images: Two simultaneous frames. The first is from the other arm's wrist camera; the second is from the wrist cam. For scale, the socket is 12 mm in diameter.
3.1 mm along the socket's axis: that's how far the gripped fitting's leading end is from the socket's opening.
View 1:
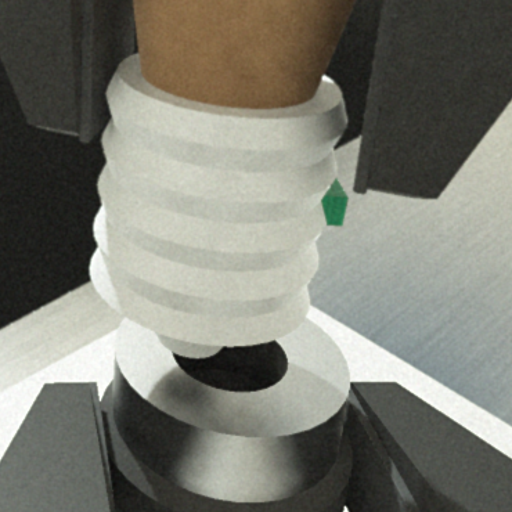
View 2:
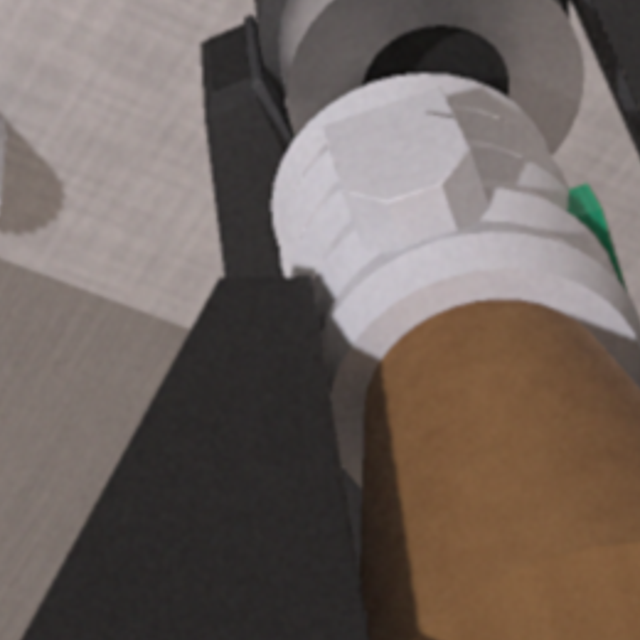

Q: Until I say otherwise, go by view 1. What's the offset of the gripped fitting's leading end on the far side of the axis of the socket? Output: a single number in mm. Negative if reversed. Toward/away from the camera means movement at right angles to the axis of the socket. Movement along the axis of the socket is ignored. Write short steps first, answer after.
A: View 1: tip at (188, 337), socket at (228, 353)
View 2: tip at (394, 147), socket at (435, 89)
Let g be the gap along the axis, d the offset away from view 1's camera, and s the offset to the right in view 1
s ≈ -4.1 mm
In view 1 it looks 0.8 mm out along the axis: 0.8 g + 0.6 d + 0.02 s = 0.8
In view 2 it looks 3.4 mm out along the axis: 0.56 g - 0.82 d + 0.13 s = 3.4
Solving: g = 3.1 mm, d = -2.7 mm
Final answer: -2.7

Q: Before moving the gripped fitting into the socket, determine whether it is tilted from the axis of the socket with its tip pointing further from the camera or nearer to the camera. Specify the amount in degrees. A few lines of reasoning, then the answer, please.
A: Tip at (188, 337)
30 mm back along its center line: (229, 60)
If it were straight, that would be at (212, 61)
The difference has a component of 2.9 px further from the camera
At about 3.46 px/mm, that's 2.9 / 3.46 = 0.8 mm
Its back end leans asin(0.8 / 30) = 2° that way, so its tip points nearer to the camera
Final answer: Nearer, 2°

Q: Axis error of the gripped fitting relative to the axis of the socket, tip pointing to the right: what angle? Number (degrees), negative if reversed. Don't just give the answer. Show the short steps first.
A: Tip at (188, 337)
30 mm back along its center line: (229, 60)
If it were straight, that would be at (212, 61)
The difference has a component of 16.8 px to the right
At about 11.48 px/mm, that's 16.8 / 11.48 = 1.5 mm
Its back end leans asin(1.5 / 30) = 3° that way, so its tip points to the left
Final answer: -3
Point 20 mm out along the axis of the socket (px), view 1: (246, 184)
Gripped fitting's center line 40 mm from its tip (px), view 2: (545, 559)
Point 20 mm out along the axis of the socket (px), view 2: (489, 251)
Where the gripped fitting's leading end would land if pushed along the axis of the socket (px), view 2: (388, 125)
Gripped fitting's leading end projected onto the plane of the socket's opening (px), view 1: (186, 362)

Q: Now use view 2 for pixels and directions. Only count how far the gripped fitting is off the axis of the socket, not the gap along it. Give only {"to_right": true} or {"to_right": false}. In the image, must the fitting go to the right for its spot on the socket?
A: {"to_right": true}
